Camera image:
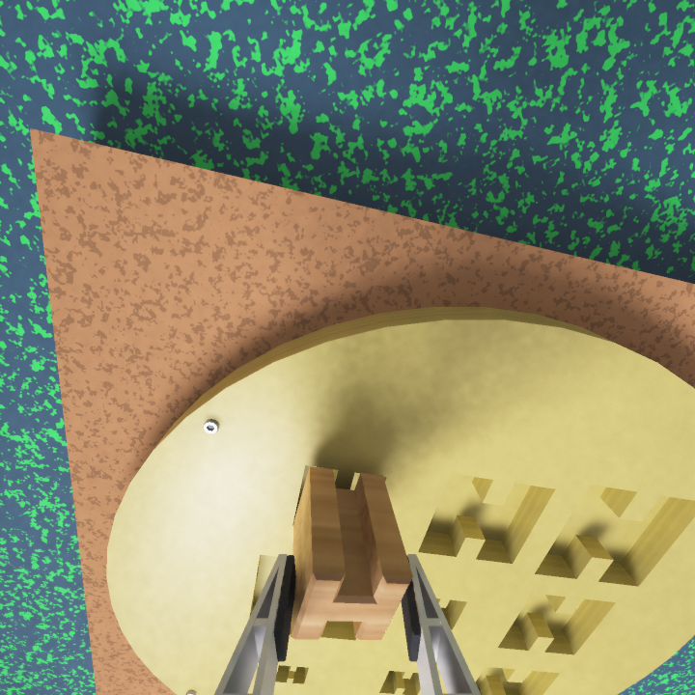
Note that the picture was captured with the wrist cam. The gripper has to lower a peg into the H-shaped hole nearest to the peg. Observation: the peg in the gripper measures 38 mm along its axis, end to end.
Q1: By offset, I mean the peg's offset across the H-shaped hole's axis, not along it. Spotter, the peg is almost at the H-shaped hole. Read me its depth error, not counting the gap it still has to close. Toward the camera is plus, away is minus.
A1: +6 mm
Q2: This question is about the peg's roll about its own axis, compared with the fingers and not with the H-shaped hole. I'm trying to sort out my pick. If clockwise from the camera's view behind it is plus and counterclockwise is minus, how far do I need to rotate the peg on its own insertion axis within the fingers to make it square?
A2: -15°
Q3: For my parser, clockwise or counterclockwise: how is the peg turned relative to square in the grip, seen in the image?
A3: clockwise
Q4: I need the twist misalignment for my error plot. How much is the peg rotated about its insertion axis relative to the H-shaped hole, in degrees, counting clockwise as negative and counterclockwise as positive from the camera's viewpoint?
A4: -3°
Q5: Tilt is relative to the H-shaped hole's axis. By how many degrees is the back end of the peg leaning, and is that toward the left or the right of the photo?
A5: 5°, toward the right.
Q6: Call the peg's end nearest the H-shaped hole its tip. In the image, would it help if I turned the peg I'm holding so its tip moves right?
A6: Yes
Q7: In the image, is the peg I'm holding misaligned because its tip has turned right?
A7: No
